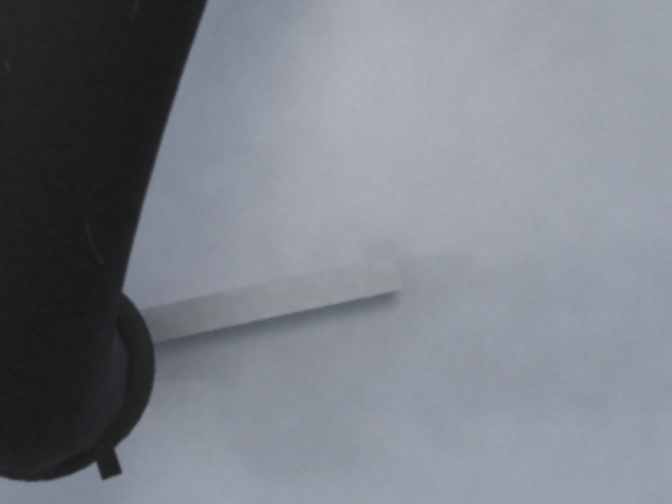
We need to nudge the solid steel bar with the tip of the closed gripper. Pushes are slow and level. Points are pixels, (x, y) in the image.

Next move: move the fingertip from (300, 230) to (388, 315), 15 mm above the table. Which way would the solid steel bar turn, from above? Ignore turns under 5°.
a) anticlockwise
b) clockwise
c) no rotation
b
